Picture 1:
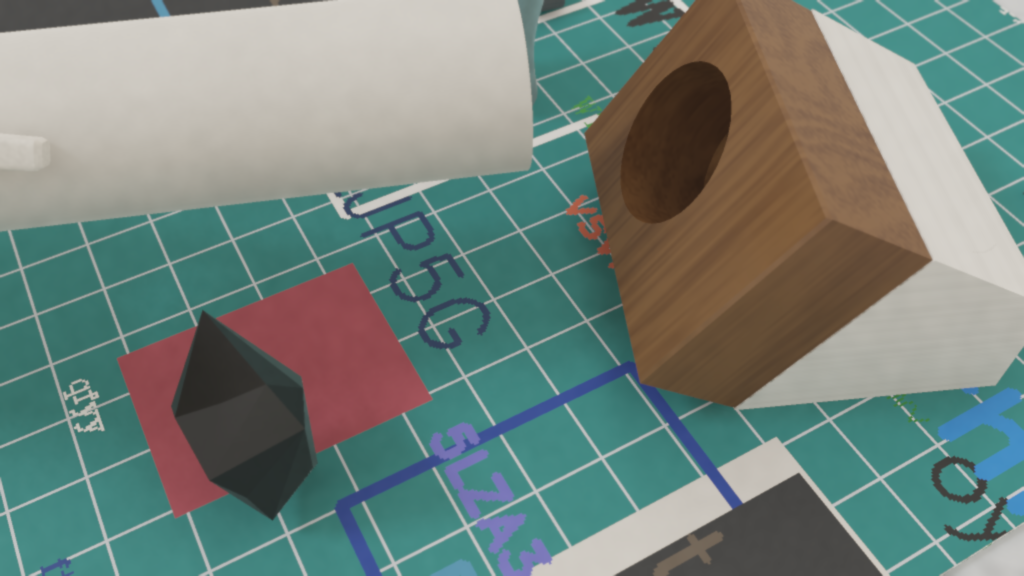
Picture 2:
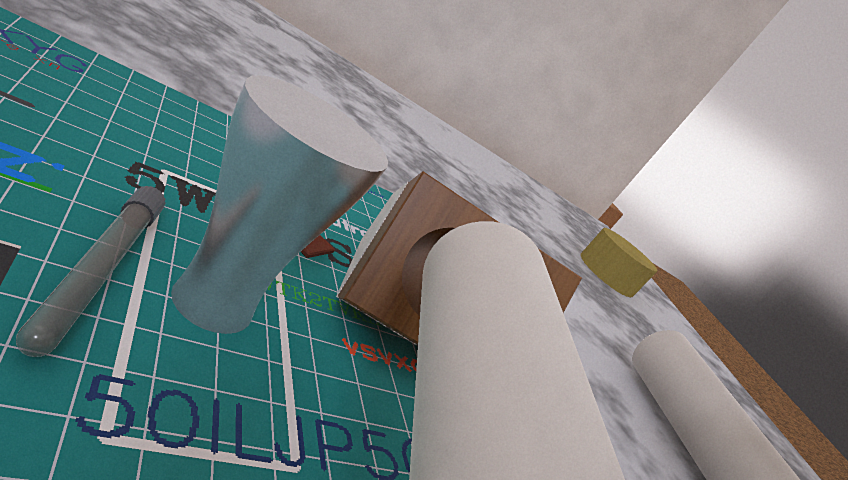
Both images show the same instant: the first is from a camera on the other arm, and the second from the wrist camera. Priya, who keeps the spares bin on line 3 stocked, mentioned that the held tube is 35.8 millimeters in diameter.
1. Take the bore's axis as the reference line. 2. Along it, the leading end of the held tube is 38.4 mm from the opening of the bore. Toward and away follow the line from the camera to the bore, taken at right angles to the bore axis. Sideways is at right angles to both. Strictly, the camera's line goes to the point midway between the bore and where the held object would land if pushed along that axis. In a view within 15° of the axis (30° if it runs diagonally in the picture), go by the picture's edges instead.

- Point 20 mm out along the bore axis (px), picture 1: (596, 111)
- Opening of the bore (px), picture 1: (672, 142)
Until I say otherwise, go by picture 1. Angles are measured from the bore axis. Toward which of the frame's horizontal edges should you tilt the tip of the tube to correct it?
Toward the bottom edge
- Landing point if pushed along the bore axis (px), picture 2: (447, 277)
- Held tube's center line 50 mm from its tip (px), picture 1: (259, 106)
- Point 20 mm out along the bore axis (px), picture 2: (468, 277)
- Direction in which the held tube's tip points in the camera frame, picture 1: [0.99, -0.13, 0.09]
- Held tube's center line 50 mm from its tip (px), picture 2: (499, 389)
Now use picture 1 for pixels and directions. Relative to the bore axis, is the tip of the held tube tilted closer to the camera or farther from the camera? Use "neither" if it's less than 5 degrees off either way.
Closer
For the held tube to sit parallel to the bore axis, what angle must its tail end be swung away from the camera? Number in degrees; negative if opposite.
-16
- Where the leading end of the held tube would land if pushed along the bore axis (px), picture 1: (669, 141)
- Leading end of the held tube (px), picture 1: (517, 78)
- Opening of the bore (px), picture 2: (450, 277)
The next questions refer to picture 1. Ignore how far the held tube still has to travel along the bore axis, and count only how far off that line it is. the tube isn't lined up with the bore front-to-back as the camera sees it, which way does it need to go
forward, toward the camera
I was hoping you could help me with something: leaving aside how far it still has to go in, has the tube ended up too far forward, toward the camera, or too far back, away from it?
back
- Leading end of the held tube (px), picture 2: (483, 277)
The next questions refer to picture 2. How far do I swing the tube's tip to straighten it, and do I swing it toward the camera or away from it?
15°, toward the camera
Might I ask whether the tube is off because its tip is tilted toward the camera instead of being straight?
No
